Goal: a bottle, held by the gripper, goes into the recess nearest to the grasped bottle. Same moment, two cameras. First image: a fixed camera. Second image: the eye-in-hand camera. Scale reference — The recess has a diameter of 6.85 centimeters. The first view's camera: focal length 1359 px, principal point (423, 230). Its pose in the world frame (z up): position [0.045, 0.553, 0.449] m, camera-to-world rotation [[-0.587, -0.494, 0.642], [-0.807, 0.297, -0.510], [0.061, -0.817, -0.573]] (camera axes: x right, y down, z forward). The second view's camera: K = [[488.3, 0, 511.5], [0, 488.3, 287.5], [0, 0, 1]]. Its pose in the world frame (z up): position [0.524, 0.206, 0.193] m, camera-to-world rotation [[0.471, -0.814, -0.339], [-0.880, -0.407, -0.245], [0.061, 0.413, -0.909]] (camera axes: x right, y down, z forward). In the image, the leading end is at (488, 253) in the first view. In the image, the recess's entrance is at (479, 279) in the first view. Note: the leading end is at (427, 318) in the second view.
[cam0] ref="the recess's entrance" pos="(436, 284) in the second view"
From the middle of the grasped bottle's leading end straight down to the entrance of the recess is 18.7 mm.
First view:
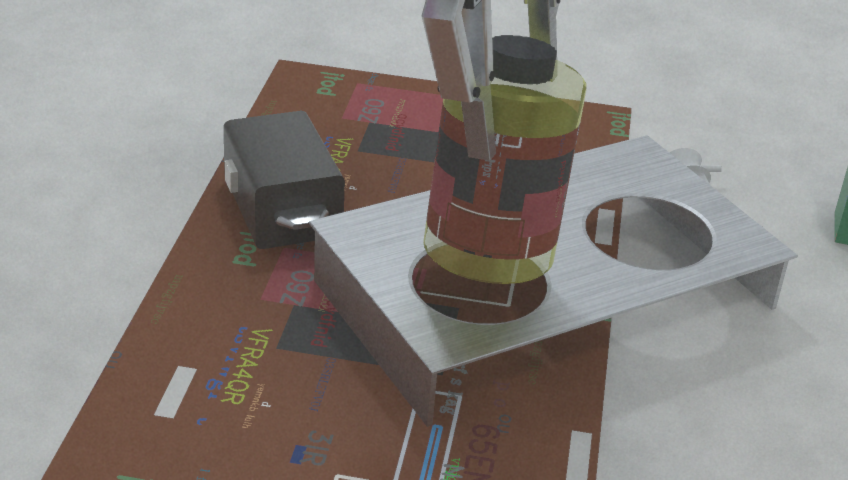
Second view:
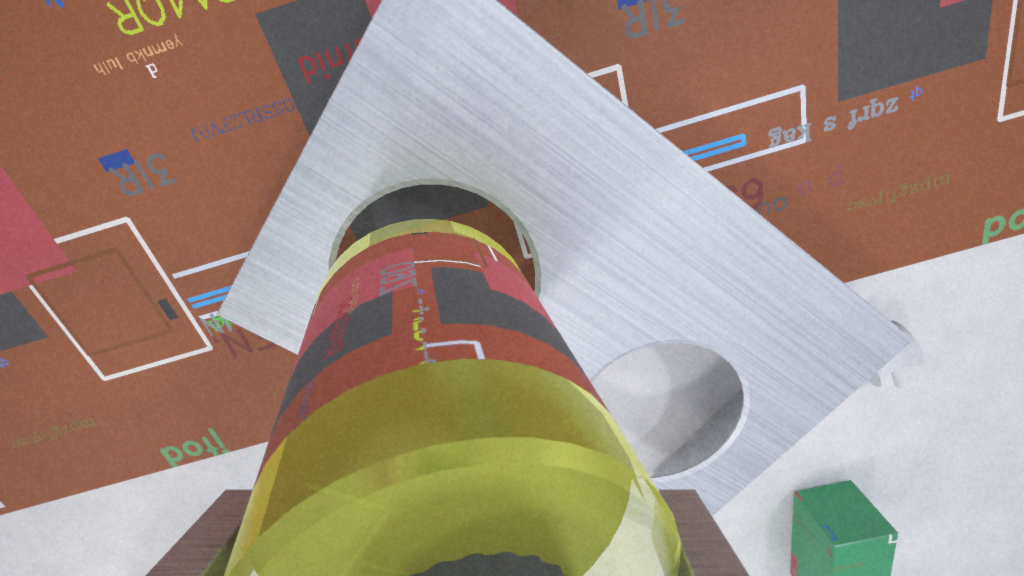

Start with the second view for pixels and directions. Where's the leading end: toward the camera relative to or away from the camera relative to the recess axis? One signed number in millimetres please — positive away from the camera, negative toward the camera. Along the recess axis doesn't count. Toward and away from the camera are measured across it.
3.7
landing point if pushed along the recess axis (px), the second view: (432, 293)

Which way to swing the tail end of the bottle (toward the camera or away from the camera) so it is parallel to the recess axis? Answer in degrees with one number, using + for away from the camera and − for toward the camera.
2

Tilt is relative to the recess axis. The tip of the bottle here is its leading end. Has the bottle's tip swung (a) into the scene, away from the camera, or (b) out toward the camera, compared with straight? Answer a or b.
a

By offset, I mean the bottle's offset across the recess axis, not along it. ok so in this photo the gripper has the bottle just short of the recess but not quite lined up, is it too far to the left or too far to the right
too far to the left

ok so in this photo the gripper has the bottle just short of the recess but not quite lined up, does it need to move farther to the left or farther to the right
farther to the right
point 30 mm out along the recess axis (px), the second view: (428, 326)
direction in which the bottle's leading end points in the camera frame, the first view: [-0.12, 0.89, 0.45]

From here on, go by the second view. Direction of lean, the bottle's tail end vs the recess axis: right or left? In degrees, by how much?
right, 9°

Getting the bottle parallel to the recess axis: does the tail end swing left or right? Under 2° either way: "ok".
left
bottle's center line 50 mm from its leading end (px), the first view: (503, 161)
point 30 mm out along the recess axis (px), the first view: (484, 230)
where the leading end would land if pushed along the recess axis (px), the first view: (484, 283)
